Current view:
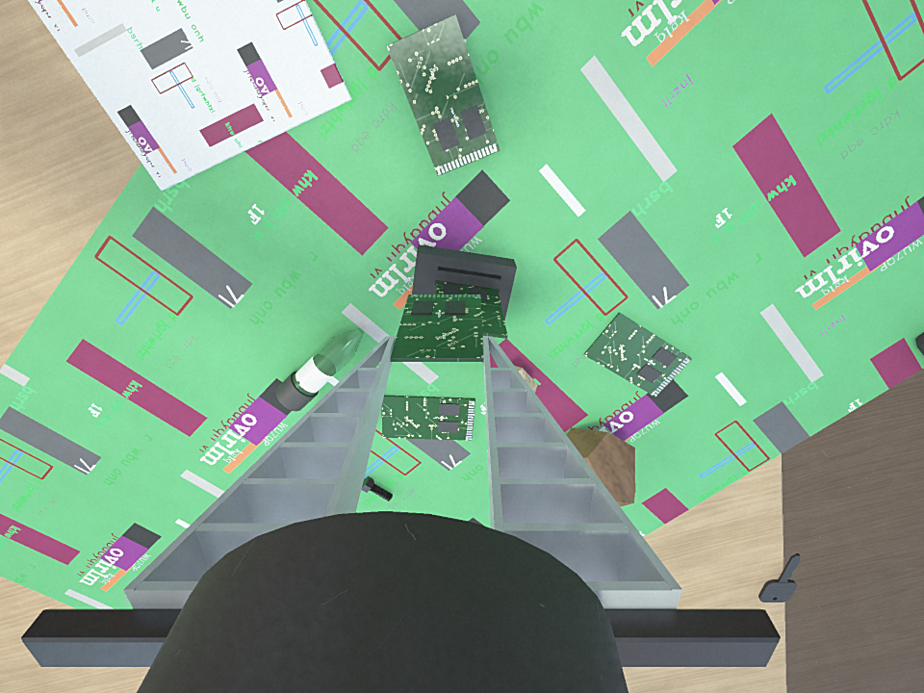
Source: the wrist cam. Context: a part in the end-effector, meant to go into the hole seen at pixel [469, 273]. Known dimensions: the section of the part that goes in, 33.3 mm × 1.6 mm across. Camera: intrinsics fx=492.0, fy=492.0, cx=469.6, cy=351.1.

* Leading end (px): (444, 295)
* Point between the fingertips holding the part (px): (439, 341)
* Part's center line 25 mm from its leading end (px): (441, 318)
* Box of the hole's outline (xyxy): [438, 266, 501, 279]
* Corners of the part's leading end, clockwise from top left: (408, 294), (480, 294), (480, 297), (408, 297)
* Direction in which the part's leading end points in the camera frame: [0.00, -0.48, 0.88]
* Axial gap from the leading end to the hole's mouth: 3.7 cm
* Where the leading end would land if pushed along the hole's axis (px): (445, 268)

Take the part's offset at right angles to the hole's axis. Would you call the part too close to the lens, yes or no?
Yes

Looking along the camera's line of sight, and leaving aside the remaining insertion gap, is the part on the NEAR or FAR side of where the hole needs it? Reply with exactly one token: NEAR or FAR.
NEAR

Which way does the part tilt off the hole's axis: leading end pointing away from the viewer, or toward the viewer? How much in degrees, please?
0.2° away

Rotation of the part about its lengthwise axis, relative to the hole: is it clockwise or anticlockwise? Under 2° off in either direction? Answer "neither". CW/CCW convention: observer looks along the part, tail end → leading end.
Anticlockwise
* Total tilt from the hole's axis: 2.0°
